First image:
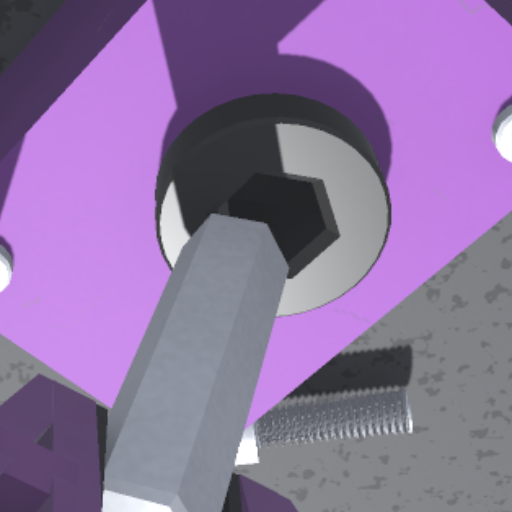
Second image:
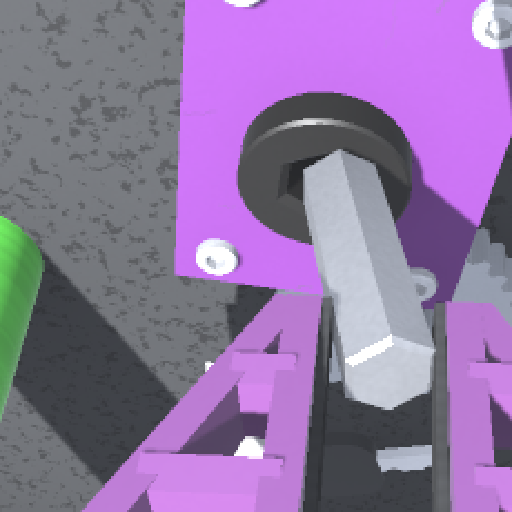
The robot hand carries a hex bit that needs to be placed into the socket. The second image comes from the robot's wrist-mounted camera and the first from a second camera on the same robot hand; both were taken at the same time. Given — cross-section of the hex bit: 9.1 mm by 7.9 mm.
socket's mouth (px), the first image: (273, 224)
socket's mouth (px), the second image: (324, 188)
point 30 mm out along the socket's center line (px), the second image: (302, 409)
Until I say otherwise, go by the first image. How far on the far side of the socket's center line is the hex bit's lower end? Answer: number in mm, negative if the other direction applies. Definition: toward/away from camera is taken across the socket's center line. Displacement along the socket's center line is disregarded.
+1.1
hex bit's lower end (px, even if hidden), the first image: (236, 253)
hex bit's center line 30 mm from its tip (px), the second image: (389, 371)
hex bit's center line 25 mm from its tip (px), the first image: (159, 467)
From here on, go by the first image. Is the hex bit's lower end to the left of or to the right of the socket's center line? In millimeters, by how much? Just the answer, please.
left, 3.4 mm
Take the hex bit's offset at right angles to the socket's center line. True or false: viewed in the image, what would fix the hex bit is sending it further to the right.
True
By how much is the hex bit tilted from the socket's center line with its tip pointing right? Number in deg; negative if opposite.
+15
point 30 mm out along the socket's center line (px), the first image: (321, 488)
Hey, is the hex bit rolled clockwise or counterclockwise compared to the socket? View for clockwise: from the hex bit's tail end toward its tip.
counterclockwise
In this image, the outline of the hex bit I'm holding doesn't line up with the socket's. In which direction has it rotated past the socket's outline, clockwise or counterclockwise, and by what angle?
Counterclockwise, 8°.
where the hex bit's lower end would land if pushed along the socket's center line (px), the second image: (339, 169)
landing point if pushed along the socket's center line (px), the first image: (234, 240)
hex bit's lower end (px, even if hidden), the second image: (338, 181)
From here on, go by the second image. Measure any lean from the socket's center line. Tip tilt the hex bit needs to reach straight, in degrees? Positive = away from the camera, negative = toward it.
-10°
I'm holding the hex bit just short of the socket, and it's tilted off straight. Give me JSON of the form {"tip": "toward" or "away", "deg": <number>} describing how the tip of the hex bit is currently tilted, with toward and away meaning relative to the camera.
{"tip": "away", "deg": 10}
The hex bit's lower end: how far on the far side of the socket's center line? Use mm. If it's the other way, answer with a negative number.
-3.2
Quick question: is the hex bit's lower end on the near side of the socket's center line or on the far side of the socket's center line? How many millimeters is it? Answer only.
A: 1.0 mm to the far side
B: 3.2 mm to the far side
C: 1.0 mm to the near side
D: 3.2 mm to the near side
D
